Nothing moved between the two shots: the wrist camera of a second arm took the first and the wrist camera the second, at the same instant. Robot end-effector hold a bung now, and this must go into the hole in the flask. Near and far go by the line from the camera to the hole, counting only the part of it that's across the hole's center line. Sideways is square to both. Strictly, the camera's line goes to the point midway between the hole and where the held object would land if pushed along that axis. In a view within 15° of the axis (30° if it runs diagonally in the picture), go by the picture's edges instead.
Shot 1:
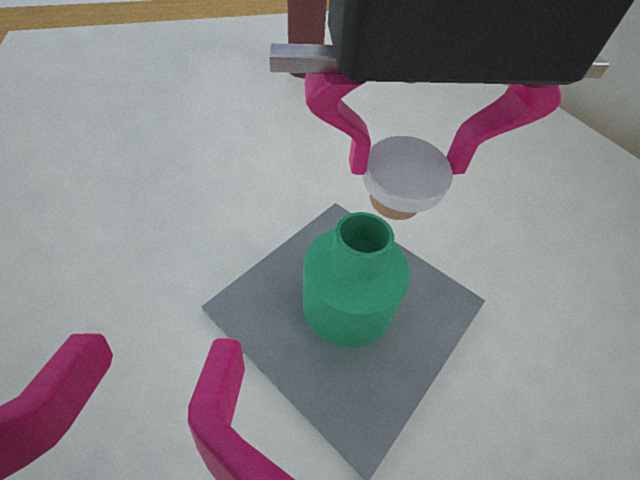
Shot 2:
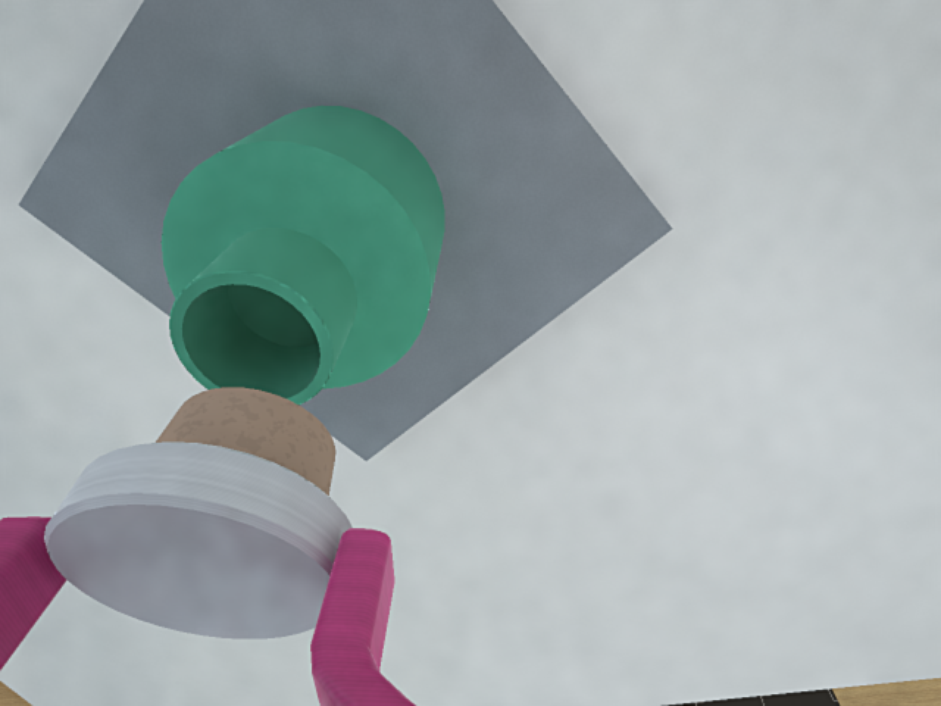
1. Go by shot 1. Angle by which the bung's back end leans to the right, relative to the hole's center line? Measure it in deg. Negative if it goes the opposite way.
+3

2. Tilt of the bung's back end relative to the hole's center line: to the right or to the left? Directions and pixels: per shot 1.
right

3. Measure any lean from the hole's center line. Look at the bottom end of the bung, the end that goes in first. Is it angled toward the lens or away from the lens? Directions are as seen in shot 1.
away

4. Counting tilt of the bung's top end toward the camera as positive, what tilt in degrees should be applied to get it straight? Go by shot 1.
-9°

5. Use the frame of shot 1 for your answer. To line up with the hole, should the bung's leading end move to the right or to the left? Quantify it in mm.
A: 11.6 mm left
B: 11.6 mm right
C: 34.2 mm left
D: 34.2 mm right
A
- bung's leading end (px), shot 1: (395, 198)
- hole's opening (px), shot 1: (364, 233)
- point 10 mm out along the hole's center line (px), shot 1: (367, 222)
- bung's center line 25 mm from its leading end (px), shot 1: (408, 167)
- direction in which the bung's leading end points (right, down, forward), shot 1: [-0.05, 0.50, 0.86]
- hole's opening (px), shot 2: (251, 346)
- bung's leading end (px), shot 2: (257, 442)
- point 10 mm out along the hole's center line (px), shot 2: (234, 371)
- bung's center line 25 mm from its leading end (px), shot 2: (202, 574)
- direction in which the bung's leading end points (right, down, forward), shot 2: [0.04, -0.67, 0.74]
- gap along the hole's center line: 30.7 mm
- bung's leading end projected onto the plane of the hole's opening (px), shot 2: (304, 353)
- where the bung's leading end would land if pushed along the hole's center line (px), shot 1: (384, 234)
